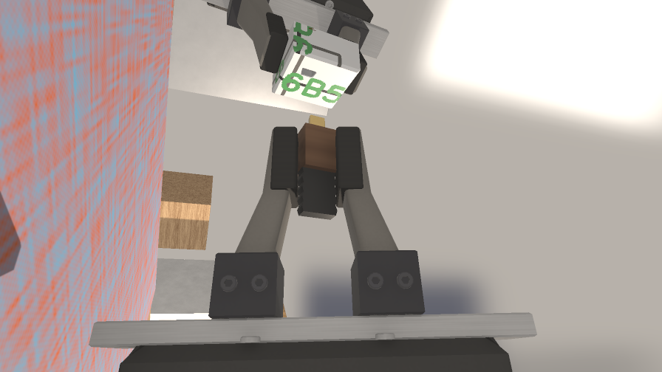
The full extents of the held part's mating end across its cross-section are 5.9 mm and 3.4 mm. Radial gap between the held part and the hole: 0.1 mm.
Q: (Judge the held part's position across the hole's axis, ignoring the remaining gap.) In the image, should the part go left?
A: Yes
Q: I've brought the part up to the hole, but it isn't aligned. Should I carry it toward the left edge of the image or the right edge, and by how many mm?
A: The left edge, 3 mm
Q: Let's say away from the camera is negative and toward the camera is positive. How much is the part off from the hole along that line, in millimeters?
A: +6 mm
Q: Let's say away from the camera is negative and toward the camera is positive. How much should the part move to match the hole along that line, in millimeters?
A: -6 mm
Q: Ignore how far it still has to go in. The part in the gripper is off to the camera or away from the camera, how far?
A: To the camera, 6 mm.
